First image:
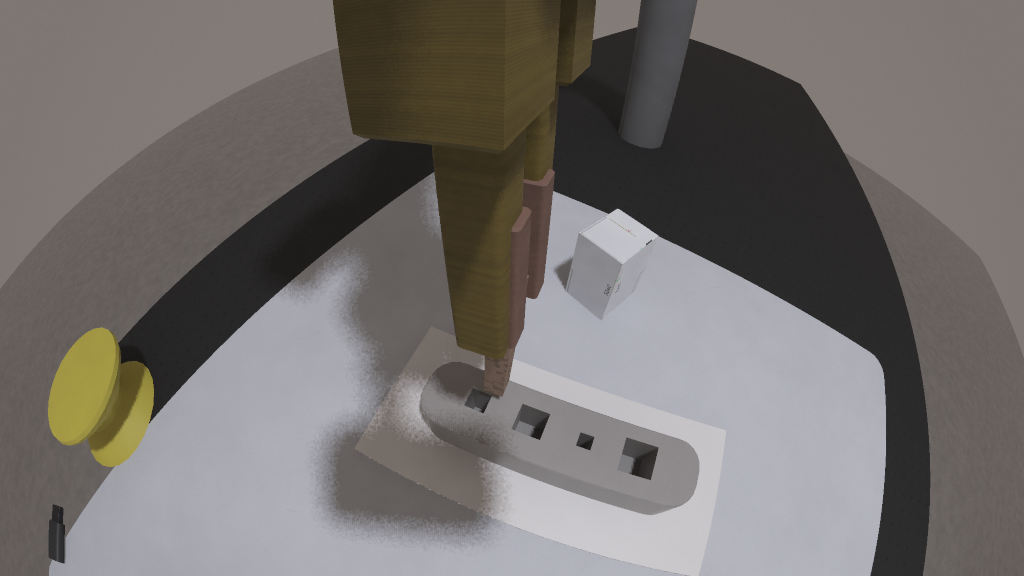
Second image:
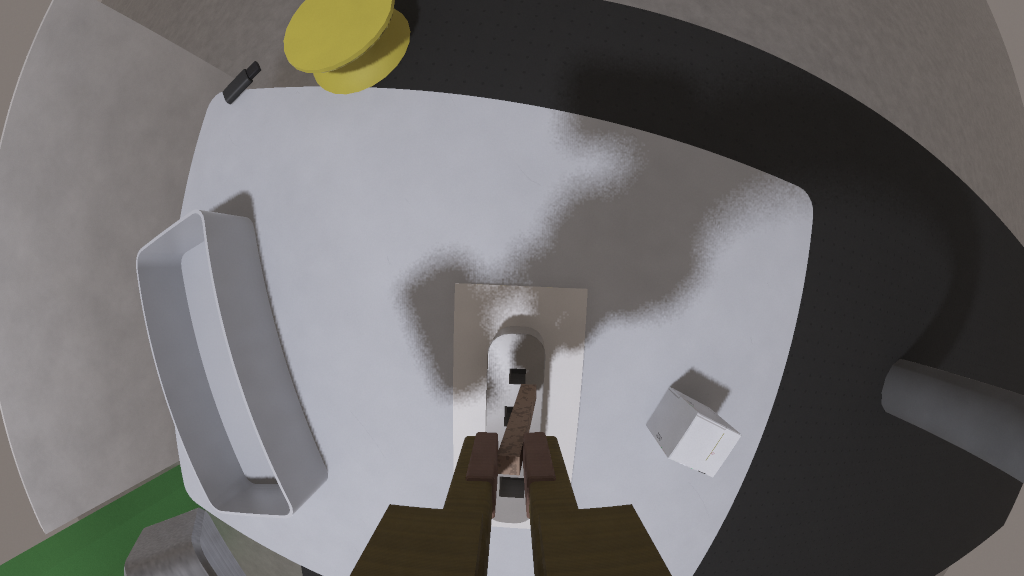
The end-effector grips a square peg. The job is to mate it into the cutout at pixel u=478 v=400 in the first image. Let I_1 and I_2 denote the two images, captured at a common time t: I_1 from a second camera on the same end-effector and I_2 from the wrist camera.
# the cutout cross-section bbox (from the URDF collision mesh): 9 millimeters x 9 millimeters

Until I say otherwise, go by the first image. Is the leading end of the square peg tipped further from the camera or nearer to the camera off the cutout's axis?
further
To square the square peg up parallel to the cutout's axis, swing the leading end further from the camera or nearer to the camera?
nearer
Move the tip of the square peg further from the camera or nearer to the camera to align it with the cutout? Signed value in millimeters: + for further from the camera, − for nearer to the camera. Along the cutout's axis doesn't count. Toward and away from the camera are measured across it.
-3.6
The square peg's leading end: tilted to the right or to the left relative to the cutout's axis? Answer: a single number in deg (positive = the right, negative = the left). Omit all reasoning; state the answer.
-1
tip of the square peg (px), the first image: (496, 384)
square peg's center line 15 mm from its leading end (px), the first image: (498, 371)
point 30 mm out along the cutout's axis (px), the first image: (475, 367)
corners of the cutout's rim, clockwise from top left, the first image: (473, 388), (492, 395), (483, 413), (464, 405)
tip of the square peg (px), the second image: (528, 391)
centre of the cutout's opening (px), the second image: (517, 376)
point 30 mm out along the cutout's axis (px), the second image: (514, 394)
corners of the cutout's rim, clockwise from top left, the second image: (509, 368), (526, 369), (525, 384), (508, 383)
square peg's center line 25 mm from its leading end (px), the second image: (523, 411)
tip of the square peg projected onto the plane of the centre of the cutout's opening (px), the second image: (529, 386)
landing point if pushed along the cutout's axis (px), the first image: (496, 392)
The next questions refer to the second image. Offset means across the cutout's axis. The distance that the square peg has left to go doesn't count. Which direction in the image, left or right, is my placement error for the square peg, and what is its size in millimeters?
Right, 7.0 mm
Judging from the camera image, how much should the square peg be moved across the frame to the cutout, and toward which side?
7.0 mm toward the left
